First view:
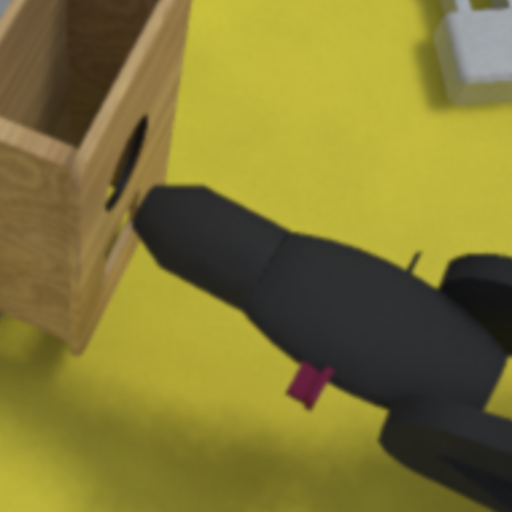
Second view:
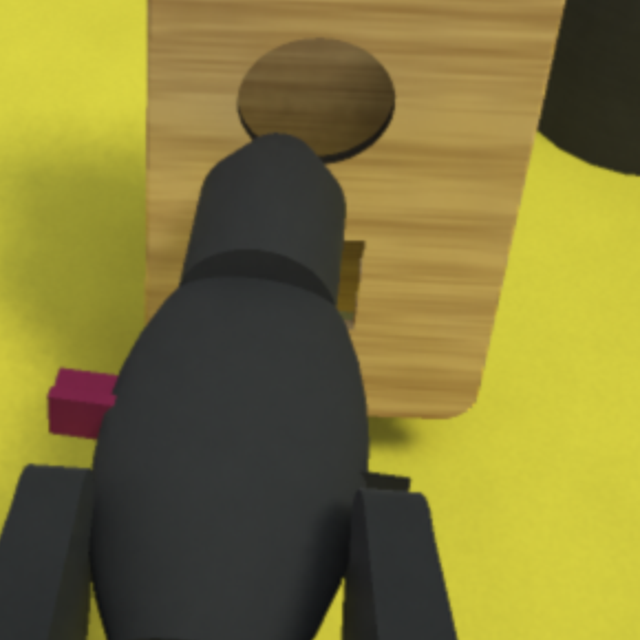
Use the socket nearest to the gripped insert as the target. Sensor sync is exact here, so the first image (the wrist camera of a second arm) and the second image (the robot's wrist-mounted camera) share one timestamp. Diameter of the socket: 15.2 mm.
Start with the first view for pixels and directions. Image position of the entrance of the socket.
[127, 163]
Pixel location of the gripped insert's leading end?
[144, 206]
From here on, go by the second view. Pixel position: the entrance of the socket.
[315, 103]
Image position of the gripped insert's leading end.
[279, 163]
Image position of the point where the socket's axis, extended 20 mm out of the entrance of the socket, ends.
[322, 242]
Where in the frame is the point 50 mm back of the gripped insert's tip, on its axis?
[206, 607]
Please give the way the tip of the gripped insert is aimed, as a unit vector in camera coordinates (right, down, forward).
[0.17, -0.61, 0.78]
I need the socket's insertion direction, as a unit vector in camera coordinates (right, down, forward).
[0.06, -0.62, 0.78]
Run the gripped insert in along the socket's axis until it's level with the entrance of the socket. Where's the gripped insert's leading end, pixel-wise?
[279, 135]
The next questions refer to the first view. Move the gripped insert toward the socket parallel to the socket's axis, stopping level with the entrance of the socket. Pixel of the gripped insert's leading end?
[117, 195]
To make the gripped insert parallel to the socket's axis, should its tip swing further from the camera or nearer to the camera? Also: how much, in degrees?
Nearer, 3 deg
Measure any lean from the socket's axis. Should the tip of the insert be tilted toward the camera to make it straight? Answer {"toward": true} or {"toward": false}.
{"toward": true}
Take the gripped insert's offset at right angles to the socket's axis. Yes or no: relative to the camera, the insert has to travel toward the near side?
Yes
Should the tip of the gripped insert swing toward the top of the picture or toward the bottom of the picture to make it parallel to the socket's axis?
Down
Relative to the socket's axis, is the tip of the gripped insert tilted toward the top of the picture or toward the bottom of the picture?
Up
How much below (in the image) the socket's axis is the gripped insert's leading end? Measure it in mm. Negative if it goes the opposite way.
5
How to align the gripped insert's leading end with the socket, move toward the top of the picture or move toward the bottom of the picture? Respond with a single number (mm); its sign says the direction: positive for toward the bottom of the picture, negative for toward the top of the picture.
-5
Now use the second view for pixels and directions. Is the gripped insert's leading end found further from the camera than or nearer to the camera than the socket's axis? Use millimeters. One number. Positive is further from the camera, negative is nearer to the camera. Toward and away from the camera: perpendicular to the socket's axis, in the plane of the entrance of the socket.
4
